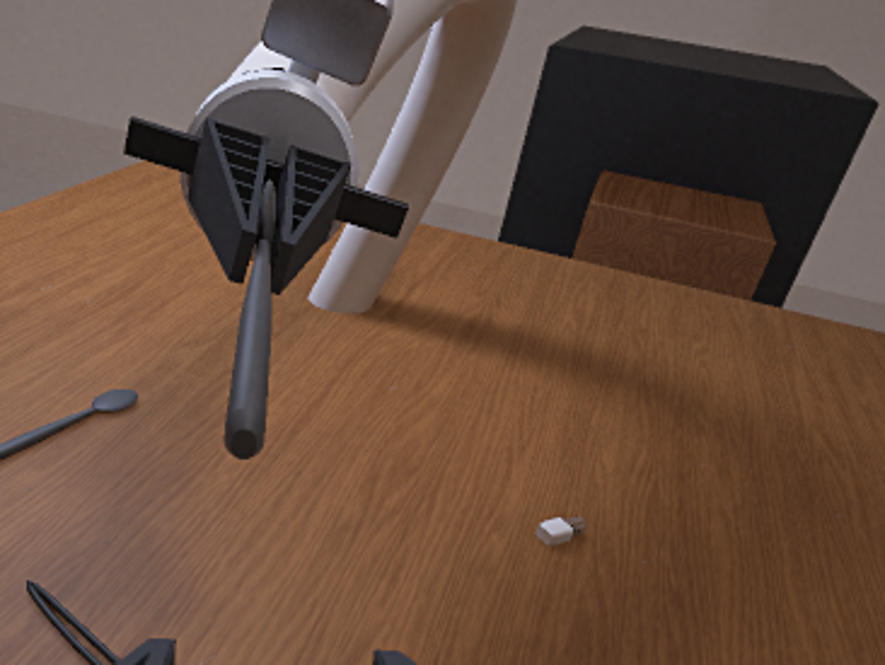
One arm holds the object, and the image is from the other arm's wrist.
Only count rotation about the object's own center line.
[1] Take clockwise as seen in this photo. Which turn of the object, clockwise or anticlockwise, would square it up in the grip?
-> Clockwise
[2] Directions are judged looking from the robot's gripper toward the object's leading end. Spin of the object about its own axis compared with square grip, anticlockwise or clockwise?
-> Clockwise
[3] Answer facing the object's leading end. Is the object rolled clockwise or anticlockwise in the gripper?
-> Anticlockwise
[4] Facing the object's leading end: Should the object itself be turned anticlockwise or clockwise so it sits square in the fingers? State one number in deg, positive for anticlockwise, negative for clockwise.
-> -10
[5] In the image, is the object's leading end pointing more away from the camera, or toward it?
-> Toward
